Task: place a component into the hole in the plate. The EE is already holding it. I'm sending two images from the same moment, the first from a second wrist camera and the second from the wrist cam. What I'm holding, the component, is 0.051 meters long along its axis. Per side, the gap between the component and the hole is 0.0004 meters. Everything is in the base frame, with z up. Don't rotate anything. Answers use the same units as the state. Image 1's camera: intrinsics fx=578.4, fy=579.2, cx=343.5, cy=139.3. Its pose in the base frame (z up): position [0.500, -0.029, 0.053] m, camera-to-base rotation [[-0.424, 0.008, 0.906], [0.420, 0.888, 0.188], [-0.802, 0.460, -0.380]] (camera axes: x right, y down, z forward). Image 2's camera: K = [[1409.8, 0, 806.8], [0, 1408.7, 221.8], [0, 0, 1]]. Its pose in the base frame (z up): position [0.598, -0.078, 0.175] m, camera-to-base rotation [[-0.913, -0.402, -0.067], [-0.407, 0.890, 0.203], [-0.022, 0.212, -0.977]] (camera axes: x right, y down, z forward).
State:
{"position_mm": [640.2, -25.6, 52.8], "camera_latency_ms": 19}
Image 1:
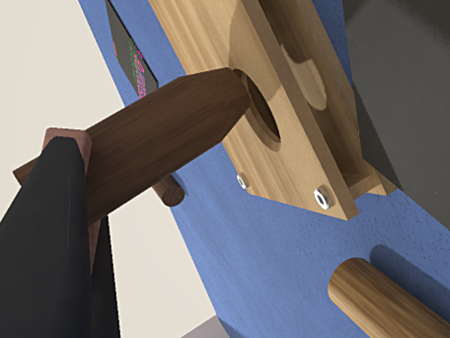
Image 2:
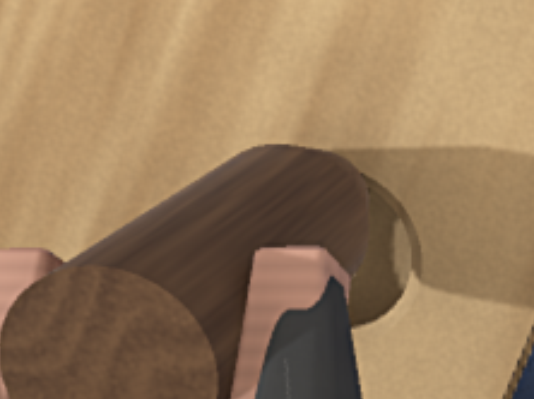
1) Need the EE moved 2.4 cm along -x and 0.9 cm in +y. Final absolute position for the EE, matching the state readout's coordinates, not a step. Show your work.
Now at [640.2, -25.6, 52.8]
Move by [-24.0, 9.0, 0.0]
x: 640.2 - 24.0 = 616.2
y: -25.6 + 9.0 = -16.6
z: 52.8 + 0.0 = 52.8
Answer: [616.2, -16.6, 52.8]
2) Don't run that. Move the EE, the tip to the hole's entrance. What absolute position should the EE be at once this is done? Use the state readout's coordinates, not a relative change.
[637.1, -18.7, 52.1]
